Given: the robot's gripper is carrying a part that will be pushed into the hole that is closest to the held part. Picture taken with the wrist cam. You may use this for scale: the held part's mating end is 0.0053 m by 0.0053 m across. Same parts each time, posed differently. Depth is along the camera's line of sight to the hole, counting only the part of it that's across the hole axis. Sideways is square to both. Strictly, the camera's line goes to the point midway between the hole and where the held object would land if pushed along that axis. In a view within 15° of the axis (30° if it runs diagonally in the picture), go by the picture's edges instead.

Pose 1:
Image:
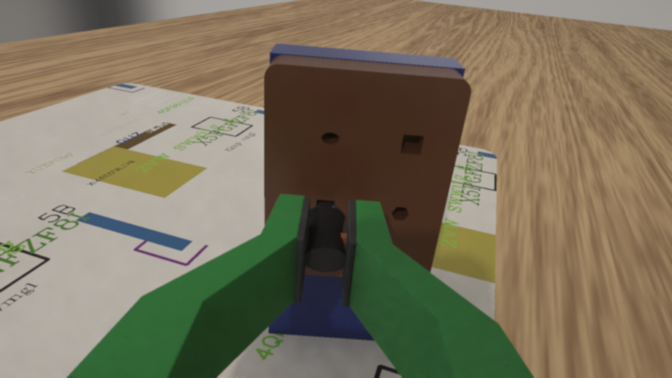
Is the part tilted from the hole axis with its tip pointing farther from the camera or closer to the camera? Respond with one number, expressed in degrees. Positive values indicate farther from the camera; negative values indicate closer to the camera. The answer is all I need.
+1

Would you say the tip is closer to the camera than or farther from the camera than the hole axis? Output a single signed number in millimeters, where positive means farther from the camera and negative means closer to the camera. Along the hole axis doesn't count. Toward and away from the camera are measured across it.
-3.0

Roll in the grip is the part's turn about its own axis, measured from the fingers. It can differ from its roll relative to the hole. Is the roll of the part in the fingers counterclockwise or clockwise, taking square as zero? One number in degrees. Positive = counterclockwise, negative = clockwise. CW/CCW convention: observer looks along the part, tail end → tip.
0
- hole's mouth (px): (325,208)
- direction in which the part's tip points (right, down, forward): [-0.02, -0.47, 0.88]
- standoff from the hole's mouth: 4.6 mm

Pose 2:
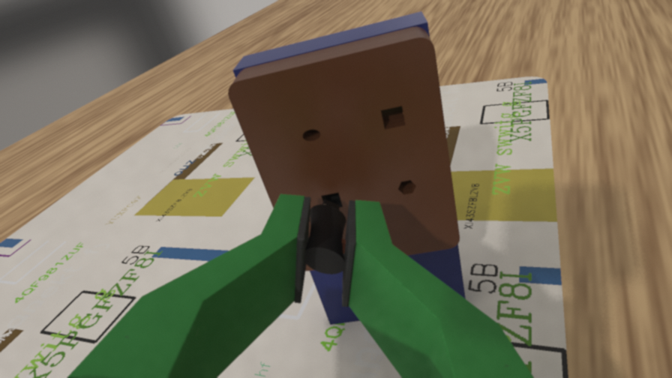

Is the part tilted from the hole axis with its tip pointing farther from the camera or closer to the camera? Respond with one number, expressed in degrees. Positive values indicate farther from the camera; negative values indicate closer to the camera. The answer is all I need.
+4

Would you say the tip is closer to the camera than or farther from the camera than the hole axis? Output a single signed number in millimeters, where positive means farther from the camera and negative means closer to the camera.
-1.7

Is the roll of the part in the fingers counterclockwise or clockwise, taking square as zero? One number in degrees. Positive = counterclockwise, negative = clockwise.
-21
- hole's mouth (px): (332,201)
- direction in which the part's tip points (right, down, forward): [0.03, -0.48, 0.88]
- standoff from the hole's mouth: 6.0 mm

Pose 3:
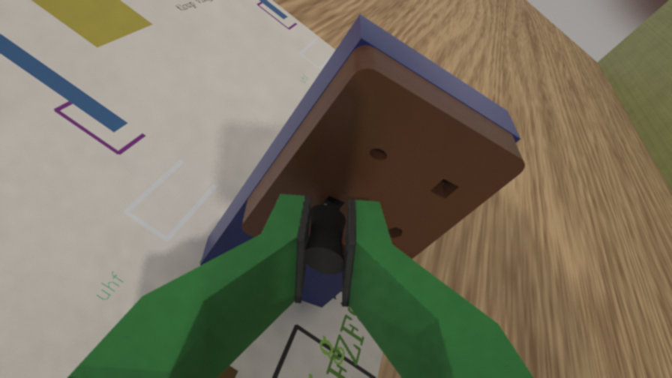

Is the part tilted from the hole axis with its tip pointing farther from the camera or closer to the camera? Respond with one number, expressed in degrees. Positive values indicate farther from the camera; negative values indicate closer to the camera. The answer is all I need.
+15

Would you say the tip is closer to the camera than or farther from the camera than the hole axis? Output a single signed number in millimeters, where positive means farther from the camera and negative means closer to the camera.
+0.3

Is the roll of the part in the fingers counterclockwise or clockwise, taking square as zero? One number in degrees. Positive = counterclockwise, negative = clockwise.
-23
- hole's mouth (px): (332,204)
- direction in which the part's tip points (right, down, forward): [0.03, -0.48, 0.88]
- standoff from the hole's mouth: 0.9 mm

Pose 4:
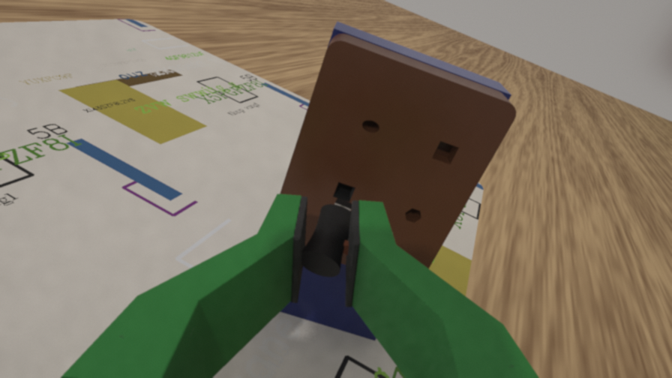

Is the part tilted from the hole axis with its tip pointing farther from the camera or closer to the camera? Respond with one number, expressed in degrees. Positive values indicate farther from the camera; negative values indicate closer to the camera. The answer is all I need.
-6

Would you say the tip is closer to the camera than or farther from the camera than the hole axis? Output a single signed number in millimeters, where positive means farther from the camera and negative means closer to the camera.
-0.3

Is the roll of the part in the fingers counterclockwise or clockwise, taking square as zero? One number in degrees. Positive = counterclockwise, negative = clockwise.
-13
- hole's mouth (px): (344,192)
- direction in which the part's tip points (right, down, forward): [0.25, -0.54, 0.81]
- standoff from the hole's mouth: 9.2 mm

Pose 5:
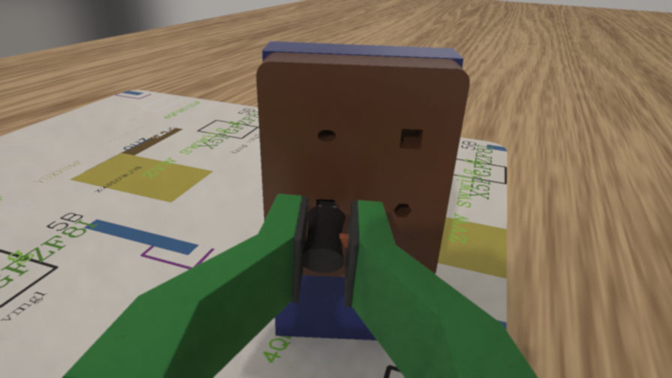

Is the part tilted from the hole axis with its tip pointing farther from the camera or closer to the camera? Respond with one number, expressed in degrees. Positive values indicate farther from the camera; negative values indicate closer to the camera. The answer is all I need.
0

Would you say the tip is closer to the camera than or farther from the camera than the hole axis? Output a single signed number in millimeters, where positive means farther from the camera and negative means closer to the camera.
-1.4

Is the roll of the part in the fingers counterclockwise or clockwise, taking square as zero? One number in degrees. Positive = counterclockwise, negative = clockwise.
0
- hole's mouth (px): (325,207)
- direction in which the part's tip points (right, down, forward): [0.03, -0.48, 0.88]
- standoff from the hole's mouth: 2.1 mm

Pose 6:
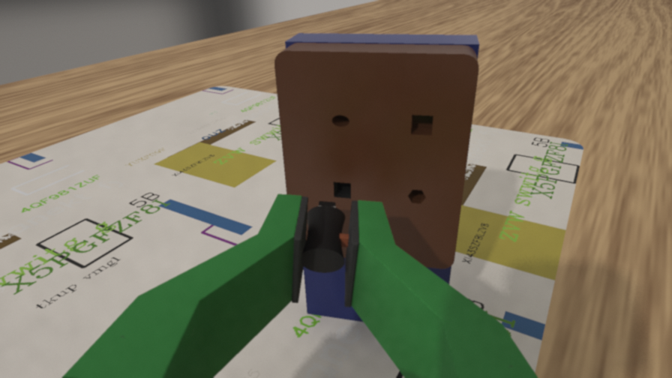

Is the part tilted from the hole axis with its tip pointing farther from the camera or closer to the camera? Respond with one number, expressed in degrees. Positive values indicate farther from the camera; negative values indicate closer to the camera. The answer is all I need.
+5

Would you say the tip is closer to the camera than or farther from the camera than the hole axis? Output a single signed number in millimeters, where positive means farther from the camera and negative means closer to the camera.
+0.9

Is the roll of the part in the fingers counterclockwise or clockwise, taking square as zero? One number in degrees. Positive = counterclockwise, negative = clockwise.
0
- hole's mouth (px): (342,190)
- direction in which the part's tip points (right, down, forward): [0.03, -0.48, 0.88]
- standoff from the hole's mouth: 11.7 mm

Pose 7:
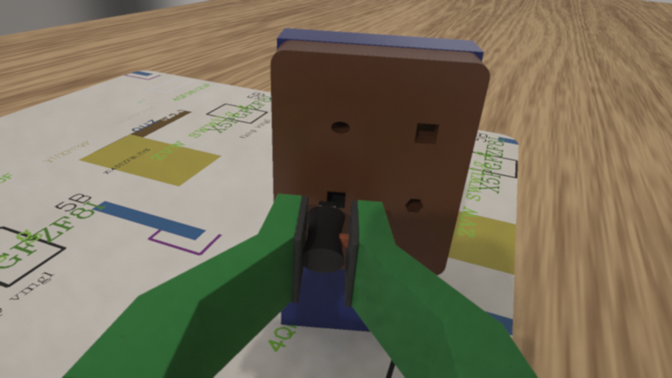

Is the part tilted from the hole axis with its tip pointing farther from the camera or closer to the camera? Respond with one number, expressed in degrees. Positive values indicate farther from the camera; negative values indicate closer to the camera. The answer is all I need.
+2

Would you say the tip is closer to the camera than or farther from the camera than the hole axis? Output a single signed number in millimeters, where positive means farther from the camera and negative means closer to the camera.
+2.0

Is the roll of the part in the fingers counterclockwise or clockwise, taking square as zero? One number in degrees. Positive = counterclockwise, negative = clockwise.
0
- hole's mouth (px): (335,199)
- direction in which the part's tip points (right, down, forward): [0.03, -0.48, 0.88]
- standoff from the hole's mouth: 1.7 mm

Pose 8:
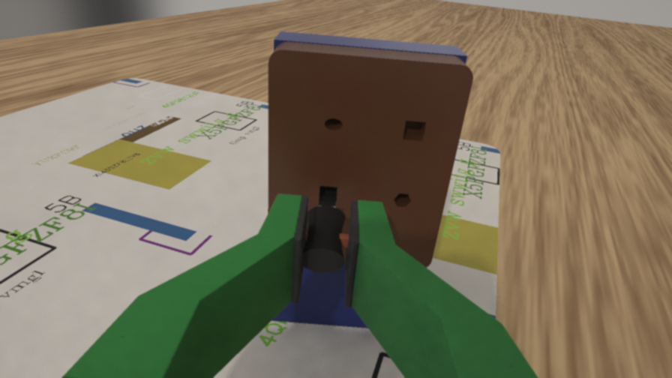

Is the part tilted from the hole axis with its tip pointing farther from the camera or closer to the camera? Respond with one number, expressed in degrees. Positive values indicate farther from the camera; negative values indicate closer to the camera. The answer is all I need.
0

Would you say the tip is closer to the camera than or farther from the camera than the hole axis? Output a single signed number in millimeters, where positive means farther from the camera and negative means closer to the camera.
0.0

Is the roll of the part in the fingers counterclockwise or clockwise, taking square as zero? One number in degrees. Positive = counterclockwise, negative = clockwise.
0
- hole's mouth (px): (328,194)
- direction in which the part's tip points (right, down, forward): [0.03, -0.48, 0.88]
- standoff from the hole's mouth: 8.3 mm
